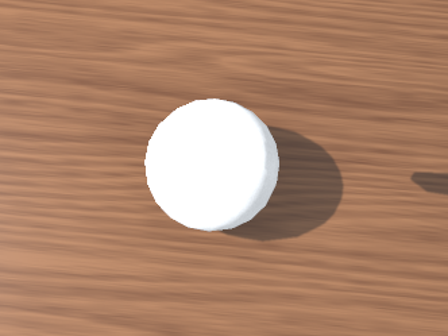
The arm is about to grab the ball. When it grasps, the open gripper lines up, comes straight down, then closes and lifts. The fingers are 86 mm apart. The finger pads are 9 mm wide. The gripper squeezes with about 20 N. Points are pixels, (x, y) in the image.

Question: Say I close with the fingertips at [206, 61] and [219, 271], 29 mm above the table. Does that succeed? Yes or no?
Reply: Yes
